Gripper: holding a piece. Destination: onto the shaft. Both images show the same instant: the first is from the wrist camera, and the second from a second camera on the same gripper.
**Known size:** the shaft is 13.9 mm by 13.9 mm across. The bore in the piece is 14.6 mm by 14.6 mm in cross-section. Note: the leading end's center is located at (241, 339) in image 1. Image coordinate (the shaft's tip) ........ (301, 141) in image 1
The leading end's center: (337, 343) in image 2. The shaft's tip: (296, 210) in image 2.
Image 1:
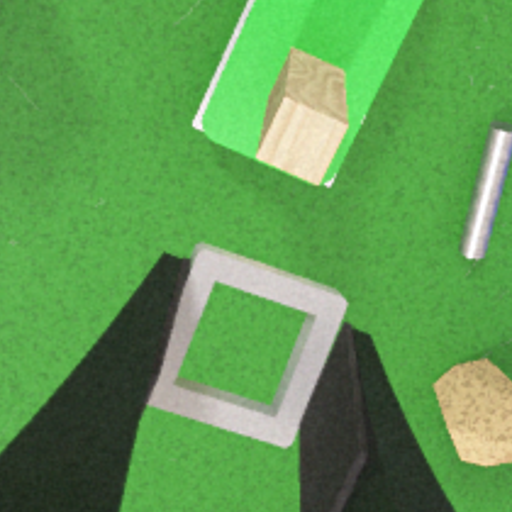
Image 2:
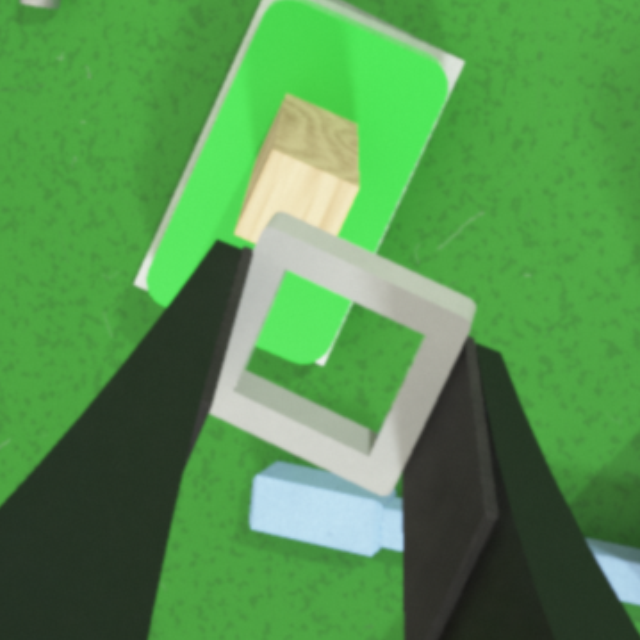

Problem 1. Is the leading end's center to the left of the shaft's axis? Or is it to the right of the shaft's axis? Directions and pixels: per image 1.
left
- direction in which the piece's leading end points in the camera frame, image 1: [-0.20, -0.09, 0.98]

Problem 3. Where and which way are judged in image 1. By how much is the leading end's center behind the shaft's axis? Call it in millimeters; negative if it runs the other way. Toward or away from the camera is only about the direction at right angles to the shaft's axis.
+6

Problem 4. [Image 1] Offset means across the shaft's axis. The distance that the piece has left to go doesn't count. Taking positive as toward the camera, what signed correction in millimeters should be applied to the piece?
+6 mm
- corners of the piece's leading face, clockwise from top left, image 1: (196, 239), (342, 290), (284, 436), (136, 389)
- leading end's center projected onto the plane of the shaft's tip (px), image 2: (341, 173)

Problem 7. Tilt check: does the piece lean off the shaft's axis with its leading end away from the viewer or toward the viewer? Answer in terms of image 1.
away

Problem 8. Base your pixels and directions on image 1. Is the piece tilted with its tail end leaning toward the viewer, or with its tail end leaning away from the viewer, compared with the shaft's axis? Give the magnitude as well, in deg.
toward, 10 deg
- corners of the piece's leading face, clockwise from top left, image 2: (276, 206), (480, 301), (396, 475), (203, 382)
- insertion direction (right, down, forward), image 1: [0.03, -0.24, 0.97]
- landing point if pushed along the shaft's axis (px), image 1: (268, 167)
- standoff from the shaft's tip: 71 mm
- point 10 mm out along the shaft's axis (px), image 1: (300, 157)

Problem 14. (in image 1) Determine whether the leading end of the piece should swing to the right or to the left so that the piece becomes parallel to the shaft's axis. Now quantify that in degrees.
right, 12 deg

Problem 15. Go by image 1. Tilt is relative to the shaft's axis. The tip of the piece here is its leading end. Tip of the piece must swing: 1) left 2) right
2
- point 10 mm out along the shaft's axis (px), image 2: (294, 229)

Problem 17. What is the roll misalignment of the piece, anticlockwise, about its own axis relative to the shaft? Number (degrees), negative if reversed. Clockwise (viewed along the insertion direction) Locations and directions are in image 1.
+2

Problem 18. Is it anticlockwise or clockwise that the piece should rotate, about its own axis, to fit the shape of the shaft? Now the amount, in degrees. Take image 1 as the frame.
clockwise, 2 deg

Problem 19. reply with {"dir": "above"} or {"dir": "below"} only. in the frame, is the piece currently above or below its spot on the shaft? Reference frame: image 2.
{"dir": "above"}

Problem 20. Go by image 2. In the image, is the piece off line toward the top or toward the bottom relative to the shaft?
Toward the top
